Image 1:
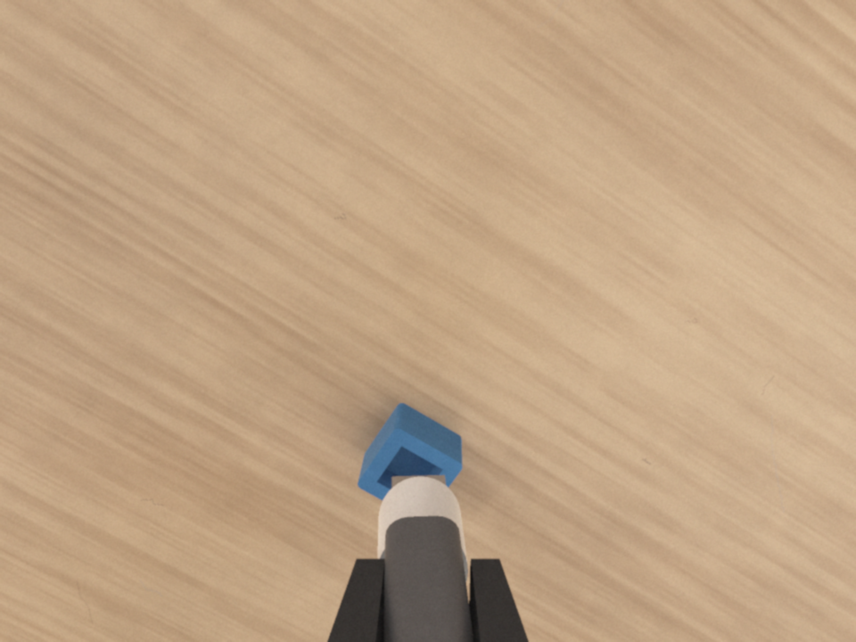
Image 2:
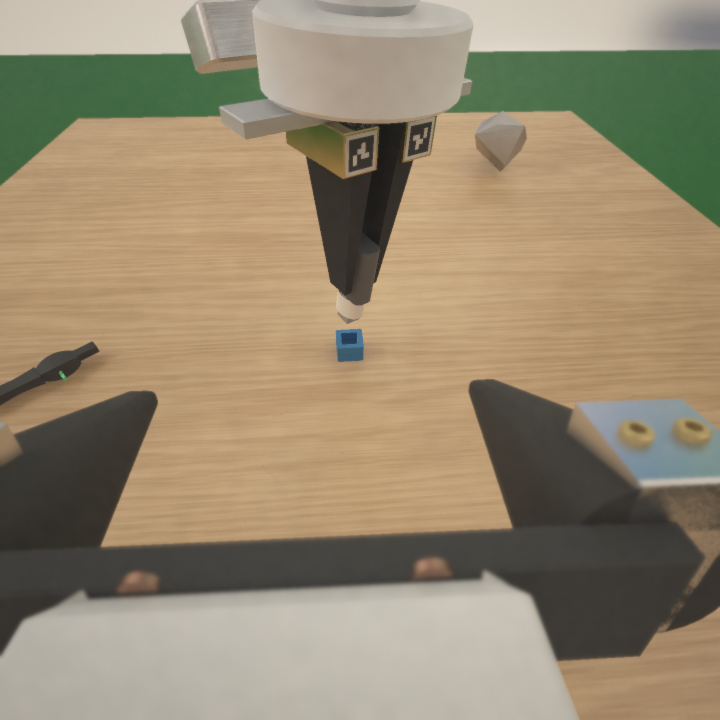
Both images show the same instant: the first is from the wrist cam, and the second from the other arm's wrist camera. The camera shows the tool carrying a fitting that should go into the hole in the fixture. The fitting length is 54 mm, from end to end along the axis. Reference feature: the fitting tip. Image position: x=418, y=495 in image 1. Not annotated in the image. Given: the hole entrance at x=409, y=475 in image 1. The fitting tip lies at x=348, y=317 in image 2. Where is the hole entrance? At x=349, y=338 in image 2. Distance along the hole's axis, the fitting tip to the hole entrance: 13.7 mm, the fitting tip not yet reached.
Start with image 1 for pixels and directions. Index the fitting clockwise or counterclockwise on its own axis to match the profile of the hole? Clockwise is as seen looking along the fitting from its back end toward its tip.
clockwise
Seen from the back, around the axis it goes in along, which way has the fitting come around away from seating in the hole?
Counterclockwise
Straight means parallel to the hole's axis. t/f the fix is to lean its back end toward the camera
true
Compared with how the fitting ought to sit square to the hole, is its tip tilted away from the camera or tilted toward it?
Toward it
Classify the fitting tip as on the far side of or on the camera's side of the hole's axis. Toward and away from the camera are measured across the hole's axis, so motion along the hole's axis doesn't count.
camera's side
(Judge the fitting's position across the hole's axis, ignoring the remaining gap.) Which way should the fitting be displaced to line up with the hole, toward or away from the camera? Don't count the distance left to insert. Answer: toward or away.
away
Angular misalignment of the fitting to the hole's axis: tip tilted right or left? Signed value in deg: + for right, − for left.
-5
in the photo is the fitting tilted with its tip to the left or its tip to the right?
left
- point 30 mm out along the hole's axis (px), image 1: x=399, y=569
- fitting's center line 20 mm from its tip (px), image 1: x=422, y=573
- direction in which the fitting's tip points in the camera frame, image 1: [-0.05, -0.42, 0.91]
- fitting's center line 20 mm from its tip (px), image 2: x=352, y=291
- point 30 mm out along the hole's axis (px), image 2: x=348, y=301
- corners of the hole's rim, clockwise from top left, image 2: x=340, y=333, x=356, y=332, x=358, y=343, x=341, y=344
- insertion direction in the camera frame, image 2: [-0.01, 0.69, 0.73]
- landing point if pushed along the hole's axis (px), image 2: x=348, y=333
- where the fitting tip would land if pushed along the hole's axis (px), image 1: x=421, y=459
